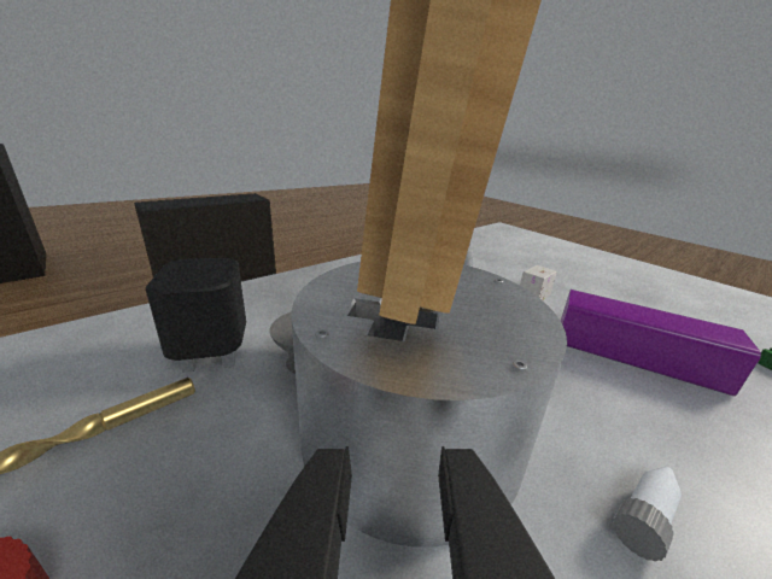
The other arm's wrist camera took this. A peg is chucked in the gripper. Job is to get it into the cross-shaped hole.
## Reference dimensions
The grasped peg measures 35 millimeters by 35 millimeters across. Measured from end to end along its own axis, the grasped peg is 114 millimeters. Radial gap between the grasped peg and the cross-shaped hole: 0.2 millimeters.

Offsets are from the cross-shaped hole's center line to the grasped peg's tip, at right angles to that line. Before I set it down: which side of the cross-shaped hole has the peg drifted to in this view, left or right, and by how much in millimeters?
Right, 4.1 millimeters

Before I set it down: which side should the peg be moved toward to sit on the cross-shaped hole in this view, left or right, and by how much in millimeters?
Left, 4.1 millimeters

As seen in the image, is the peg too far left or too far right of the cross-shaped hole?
Too far right

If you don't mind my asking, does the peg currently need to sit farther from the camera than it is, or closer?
farther

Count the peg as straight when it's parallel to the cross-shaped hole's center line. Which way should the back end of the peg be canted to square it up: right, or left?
It should be canted left.

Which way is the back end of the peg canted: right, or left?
It's canted right.

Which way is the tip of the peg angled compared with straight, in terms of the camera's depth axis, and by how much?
Away from the camera, 6°

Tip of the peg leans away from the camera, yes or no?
Yes
